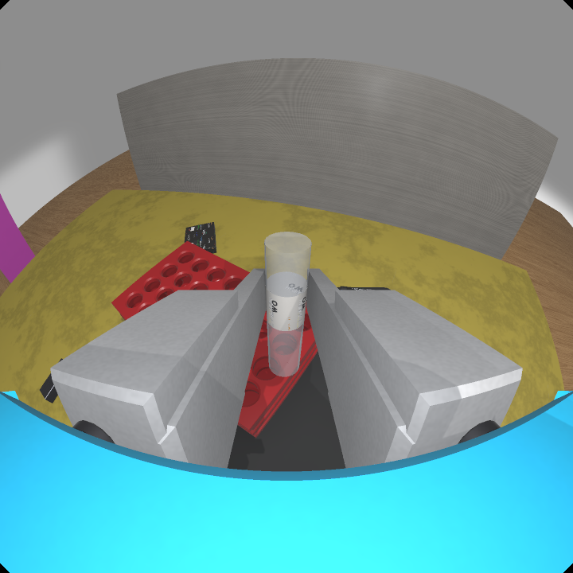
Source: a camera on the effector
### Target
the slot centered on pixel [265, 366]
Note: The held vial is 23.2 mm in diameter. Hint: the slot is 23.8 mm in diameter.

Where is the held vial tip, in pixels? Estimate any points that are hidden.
[284, 364]

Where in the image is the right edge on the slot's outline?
[278, 365]

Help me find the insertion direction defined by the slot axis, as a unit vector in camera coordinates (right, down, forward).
[0.00, 0.67, 0.74]

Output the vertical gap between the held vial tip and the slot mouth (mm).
38 mm

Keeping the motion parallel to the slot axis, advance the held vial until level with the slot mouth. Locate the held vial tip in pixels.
[284, 381]

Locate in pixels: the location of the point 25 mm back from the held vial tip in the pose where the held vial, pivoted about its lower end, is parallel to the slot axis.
[283, 350]

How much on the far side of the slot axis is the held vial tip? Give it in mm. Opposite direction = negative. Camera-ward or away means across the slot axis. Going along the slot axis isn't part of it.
-17

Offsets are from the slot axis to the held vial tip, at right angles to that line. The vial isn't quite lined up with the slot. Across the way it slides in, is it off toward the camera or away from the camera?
toward

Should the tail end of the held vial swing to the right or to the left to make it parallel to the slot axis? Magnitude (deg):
left, 3 degrees

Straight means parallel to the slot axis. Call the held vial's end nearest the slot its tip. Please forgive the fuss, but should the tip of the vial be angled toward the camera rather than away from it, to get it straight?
No

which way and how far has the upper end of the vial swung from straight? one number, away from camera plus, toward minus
+10°
